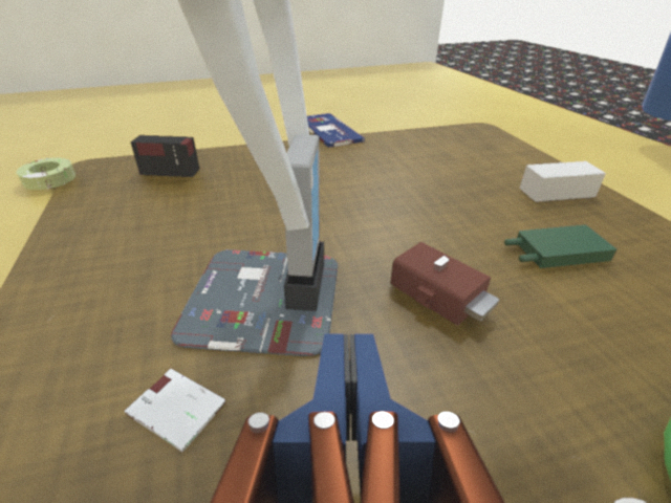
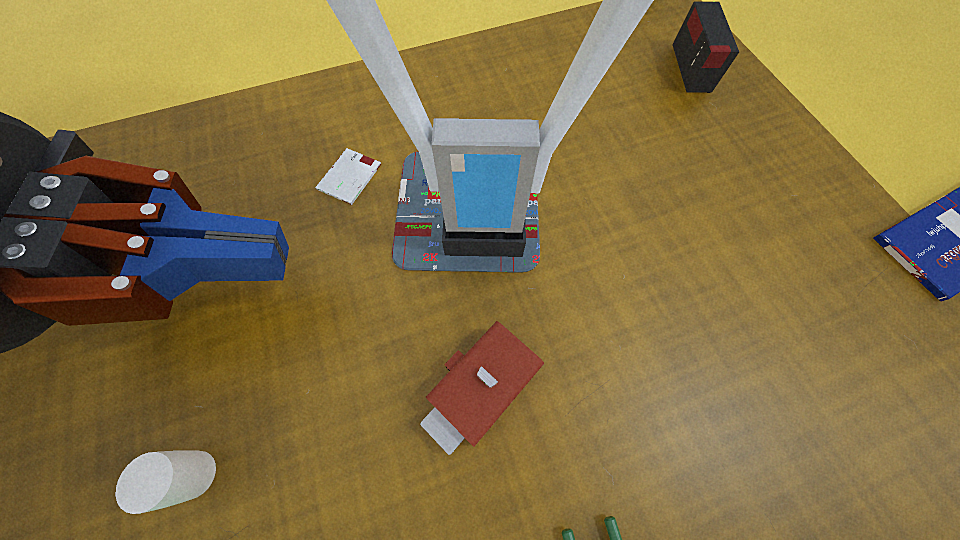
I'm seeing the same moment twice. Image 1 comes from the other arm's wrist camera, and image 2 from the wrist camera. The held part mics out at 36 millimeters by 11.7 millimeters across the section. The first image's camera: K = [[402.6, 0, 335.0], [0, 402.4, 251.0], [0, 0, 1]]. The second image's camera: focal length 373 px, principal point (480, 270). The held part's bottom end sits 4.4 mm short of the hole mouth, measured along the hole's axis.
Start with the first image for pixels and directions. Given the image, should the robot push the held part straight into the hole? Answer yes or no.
Yes. It's lined up and straight, so push it straight in.
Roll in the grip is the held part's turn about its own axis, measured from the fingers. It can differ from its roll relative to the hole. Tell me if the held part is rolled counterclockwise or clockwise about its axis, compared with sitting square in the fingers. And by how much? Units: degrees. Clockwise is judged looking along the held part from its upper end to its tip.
0°
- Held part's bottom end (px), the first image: (305, 255)
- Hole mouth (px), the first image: (305, 261)
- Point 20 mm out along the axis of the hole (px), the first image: (304, 230)
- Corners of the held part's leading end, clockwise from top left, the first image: (300, 237), (318, 238), (310, 276), (290, 275)
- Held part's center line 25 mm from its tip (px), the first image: (303, 215)
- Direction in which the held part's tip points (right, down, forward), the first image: [-0.01, 0.81, 0.59]
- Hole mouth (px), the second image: (484, 226)
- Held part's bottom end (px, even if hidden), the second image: (484, 222)
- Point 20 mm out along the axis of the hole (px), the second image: (484, 204)
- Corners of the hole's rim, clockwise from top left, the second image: (446, 214), (522, 215), (522, 239), (445, 238)
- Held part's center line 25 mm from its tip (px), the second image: (484, 191)
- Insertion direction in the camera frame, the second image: [0.00, 0.40, 0.92]
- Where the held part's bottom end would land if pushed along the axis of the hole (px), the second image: (484, 226)
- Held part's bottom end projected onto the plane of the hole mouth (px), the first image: (305, 261)
